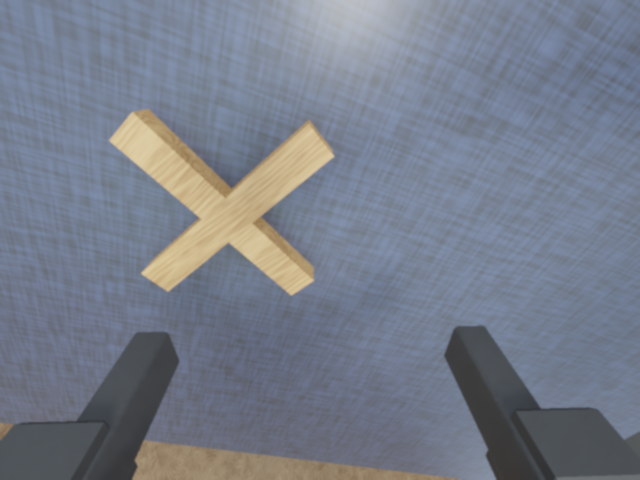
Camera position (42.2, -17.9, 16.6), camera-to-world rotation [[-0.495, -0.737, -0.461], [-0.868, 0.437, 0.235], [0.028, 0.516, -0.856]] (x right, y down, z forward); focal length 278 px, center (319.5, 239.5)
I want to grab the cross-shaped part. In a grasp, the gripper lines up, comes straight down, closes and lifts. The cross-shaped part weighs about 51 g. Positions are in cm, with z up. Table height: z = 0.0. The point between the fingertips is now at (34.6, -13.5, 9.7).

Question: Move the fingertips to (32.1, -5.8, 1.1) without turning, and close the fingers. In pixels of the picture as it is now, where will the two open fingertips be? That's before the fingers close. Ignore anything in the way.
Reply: (171, 302) and (309, 300)

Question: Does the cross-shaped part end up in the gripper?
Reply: No.

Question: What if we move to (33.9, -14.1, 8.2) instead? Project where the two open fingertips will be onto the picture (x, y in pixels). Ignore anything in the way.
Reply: (212, 320) and (451, 316)

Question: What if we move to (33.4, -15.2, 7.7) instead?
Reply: (242, 310) and (474, 306)

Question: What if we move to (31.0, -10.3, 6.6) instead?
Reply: (203, 356) and (388, 352)

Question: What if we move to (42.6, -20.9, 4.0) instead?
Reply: (231, 8) and (519, 12)
